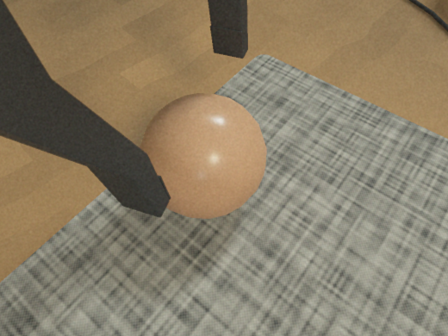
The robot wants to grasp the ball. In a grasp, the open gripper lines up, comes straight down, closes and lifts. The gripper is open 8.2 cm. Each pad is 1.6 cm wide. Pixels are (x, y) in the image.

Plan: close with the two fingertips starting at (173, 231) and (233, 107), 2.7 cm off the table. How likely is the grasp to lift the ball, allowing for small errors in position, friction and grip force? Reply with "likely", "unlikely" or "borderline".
likely
